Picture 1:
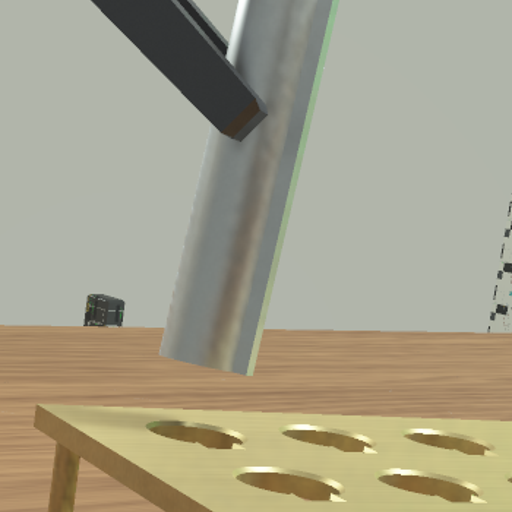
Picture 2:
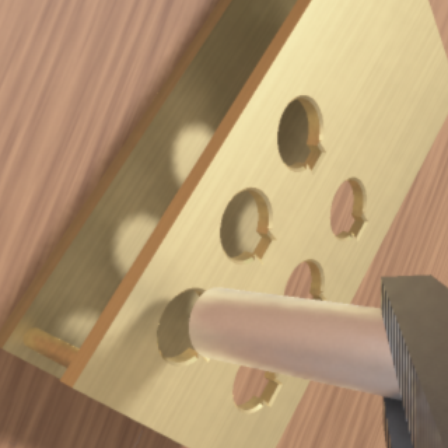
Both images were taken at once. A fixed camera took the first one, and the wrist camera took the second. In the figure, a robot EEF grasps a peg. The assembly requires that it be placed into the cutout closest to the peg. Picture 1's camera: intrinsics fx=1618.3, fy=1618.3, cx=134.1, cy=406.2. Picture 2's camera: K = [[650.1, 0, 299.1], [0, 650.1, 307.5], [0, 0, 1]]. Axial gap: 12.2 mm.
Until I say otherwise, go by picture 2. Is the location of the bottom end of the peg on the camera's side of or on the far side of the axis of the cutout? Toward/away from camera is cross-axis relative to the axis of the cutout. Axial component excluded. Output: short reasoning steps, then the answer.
Picture 2: tip at (214, 322), cutout at (188, 327)
Picture 1: tip at (198, 363), cutout at (196, 432)
Let g be the gap along the axis, d the offset away from picture 2's camera, and s the offset downward in picture 2
s ≈ -3.1 mm
In picture 2 it looks 4.9 mm out along the axis: 0.73 g + 0.68 d + 0.01 s = 4.9
In picture 1 it looks 13.2 mm out along the axis: 0.98 g - 0.15 d - 0.13 s = 13.2
Solving: g = 12.2 mm, d = -5.8 mm
Answer: camera's side
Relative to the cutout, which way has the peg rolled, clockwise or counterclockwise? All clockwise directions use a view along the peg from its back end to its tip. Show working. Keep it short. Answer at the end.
Across its tip, its midline runs from (211, 288) to (217, 356)
Matched to the cutout, that would run from (228, 292) to (200, 354)
So it's rolled about 42° counterclockwise
Answer: counterclockwise
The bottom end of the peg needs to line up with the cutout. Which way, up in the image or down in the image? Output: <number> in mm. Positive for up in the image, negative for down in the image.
-3.1
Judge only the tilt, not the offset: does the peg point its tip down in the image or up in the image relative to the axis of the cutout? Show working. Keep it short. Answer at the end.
Tip at (214, 322)
30 mm back along its center line: (327, 342)
If it were straight, that would be at (323, 364)
The difference has a component of 21.5 px up in the image
At about 5.12 px/mm, that's 21.5 / 5.12 = 4.2 mm
Its back end leans asin(4.2 / 30) = 8° that way, so its tip points down in the image
Answer: down
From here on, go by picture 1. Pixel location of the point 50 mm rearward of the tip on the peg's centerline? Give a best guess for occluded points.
(257, 107)
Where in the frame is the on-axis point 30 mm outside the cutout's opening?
(218, 276)
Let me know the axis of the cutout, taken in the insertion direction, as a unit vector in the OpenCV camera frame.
[-0.13, 0.97, 0.19]
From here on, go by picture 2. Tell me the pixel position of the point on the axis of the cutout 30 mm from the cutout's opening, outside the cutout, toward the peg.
(285, 365)
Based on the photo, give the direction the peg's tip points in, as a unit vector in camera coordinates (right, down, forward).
[-0.81, -0.11, 0.58]
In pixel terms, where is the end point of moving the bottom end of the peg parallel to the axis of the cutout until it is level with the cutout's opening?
(177, 308)
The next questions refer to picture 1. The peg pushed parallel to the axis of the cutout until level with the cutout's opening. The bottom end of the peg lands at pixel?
(190, 425)
